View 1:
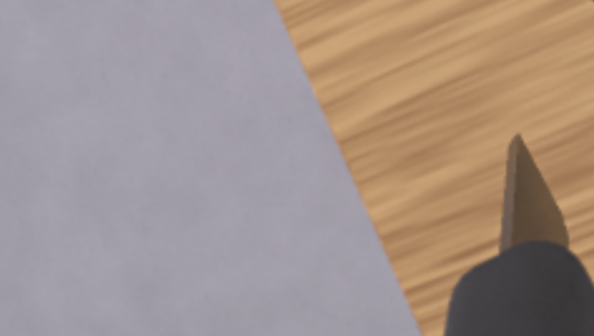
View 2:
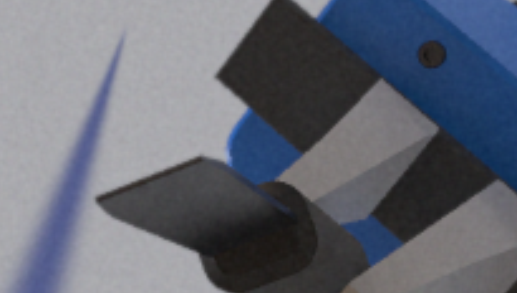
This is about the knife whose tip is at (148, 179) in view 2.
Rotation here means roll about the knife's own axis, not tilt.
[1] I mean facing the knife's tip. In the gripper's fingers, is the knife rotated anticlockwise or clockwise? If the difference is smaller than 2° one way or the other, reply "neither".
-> Clockwise

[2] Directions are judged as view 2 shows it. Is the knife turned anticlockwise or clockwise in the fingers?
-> Clockwise

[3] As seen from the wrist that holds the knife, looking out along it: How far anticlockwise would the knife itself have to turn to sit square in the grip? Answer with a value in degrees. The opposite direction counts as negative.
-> -28
